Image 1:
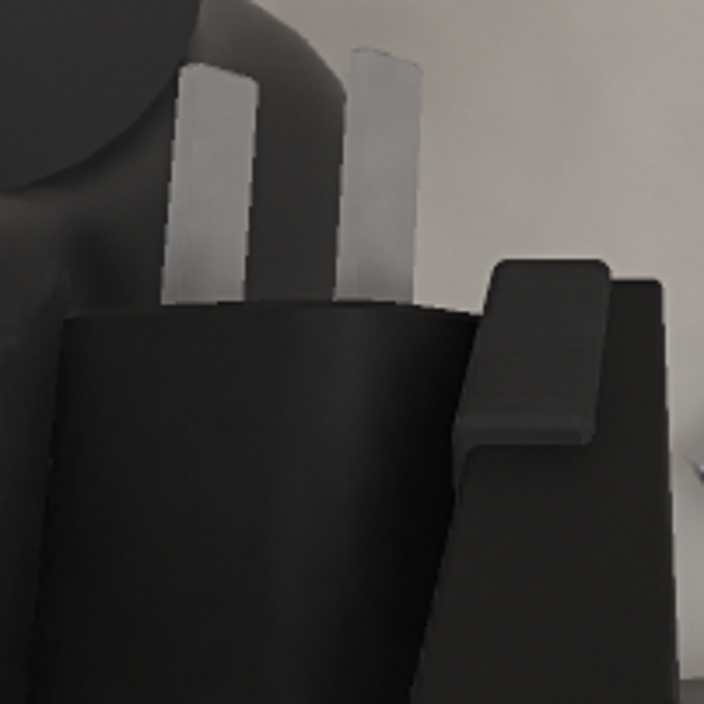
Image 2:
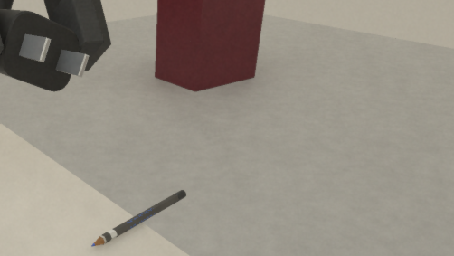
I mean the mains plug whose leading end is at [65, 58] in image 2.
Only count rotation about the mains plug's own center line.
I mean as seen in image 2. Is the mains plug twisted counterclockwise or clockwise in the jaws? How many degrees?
Clockwise, 23 degrees
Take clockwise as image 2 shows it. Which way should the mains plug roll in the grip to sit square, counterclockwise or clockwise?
Counterclockwise
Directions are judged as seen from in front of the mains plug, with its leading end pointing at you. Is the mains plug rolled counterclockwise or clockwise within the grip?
Clockwise
